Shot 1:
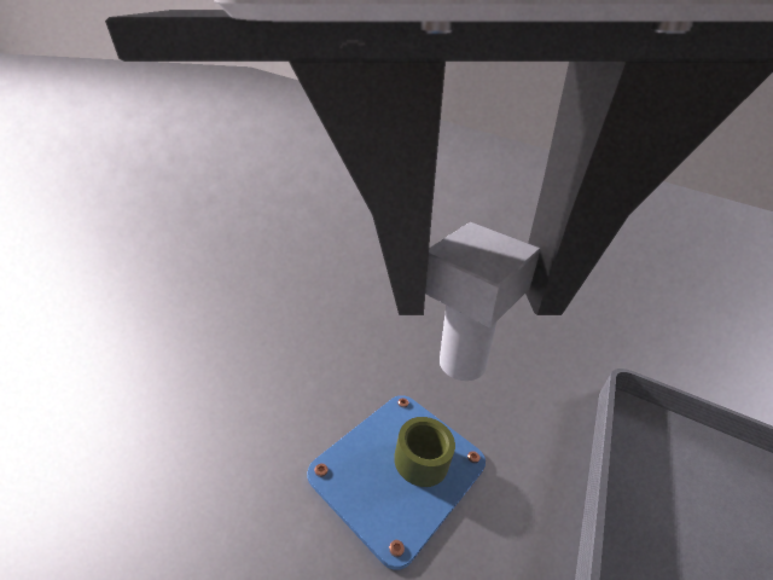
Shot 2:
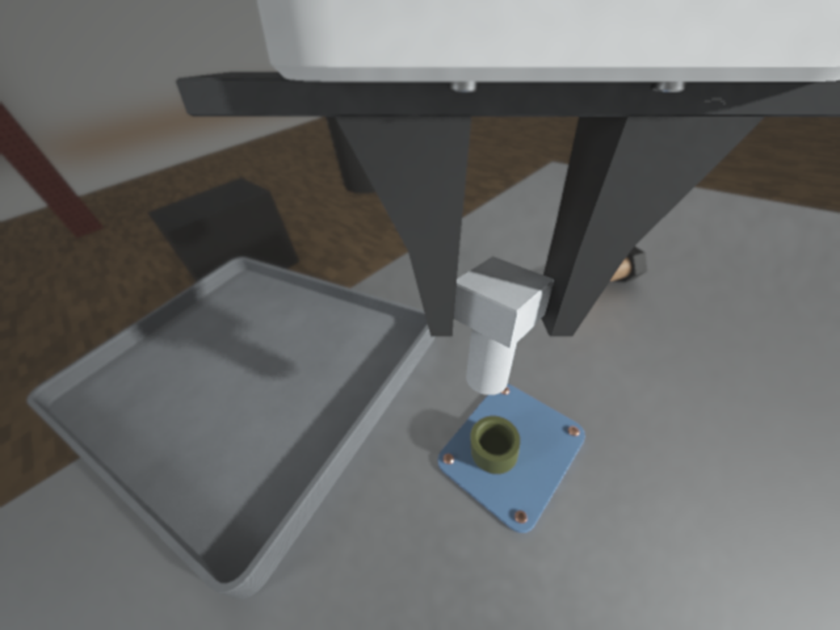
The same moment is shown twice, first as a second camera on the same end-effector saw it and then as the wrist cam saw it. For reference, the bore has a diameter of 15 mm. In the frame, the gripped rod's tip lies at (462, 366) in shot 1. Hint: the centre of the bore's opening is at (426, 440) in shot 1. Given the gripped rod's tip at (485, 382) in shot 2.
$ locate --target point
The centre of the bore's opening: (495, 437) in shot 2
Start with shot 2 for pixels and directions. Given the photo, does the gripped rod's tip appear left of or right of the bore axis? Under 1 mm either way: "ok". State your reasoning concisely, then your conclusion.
Lower end at (485, 382), bore at (495, 437)
Gap along the axis ≈ 39.4 mm
Pushed straight in, it lands at (484, 435)
Its miss has a component of 10.6 px left
Scale that way ≈ 2.32 px/mm
Offset = 10.6 / 2.32 = 4.6 mm
Answer: Left
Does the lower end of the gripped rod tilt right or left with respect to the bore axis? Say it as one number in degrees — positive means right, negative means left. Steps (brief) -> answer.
Lower end at (485, 382)
30 mm back along its center line: (496, 318)
If it were straight, that would be at (486, 324)
The difference has a component of 9.7 px right
At about 3.28 px/mm, that's 9.7 / 3.28 = 3.0 mm
Its top leans asin(3.0 / 30) = 6° that way, so its lower end points left
Answer: -6
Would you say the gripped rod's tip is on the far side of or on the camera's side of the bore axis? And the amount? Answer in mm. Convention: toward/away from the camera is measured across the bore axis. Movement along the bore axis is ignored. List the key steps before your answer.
Shot 2: lower end at (485, 382), bore at (495, 437)
Shot 1: lower end at (462, 366), bore at (426, 440)
Let g be the gap along the axis, d the offset away from shot 2's camera, and s the offset to the right in shot 2
s ≈ -4.6 mm
In shot 2 it looks 18.6 mm out along the axis: 0.46 g + 0.89 d + 0.03 s = 18.6
In shot 1 it looks 24.5 mm out along the axis: 0.62 g - 0.78 d - 0.1 s = 24.5
Solving: g = 39.5 mm, d = 0.6 mm
Answer: 0.6 mm to the far side
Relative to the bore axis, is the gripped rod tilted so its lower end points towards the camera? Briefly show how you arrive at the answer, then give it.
If it were straight, the gripped rod would be seen about 36° from end-on
It's seen about 42° from end-on
Its top leans 42 - 36 = 6° away from the camera, so its lower end points towards the camera
Answer: Yes
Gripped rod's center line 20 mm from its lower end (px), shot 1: (470, 320)
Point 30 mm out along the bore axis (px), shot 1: (442, 383)
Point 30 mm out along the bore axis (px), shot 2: (497, 399)
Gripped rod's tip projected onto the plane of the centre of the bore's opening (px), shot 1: (438, 443)
